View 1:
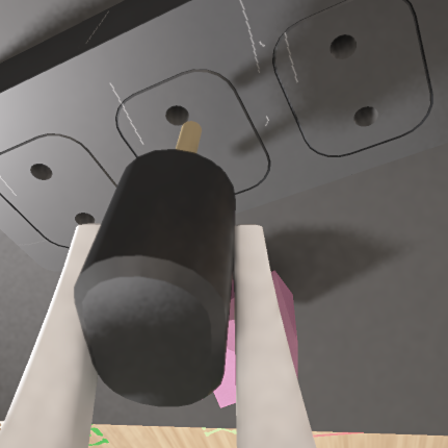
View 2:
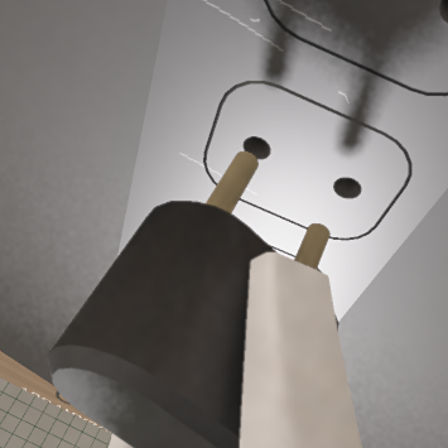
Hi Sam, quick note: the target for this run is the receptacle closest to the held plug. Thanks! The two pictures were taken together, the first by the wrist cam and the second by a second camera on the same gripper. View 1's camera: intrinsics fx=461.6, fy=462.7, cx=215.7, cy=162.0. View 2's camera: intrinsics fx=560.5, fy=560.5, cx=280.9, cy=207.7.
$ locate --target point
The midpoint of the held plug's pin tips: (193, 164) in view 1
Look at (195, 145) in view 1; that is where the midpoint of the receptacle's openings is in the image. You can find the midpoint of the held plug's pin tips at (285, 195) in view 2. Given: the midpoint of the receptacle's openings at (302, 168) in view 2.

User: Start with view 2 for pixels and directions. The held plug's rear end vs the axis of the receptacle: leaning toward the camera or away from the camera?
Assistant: away
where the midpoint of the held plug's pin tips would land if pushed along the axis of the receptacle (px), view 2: (296, 163)
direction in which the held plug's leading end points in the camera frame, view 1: [0.09, -0.58, 0.81]
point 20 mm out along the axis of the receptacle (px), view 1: (192, 201)
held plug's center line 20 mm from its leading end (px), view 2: (242, 280)
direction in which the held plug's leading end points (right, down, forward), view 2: [0.33, -0.68, 0.66]

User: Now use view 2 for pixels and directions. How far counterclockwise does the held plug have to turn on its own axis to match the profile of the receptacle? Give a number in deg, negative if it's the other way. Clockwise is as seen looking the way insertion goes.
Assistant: +25.3

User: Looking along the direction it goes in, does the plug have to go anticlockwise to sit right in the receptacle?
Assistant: Yes
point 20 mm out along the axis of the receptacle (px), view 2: (275, 243)

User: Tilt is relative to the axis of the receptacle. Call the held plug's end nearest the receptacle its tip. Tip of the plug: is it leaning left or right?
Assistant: Right.

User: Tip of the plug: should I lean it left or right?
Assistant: Left.
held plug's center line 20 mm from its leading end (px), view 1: (179, 225)
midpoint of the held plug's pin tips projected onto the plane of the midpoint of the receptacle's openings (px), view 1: (195, 140)
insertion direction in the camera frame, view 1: [0.01, -0.62, 0.79]

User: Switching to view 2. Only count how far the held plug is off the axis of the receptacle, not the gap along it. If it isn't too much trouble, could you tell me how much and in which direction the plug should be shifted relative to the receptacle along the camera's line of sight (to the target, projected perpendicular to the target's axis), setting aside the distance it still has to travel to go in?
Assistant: 0.6 mm away from the camera

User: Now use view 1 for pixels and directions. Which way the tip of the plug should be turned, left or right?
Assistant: It should be turned to the left.

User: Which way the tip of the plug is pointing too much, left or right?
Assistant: It points too much to the right.
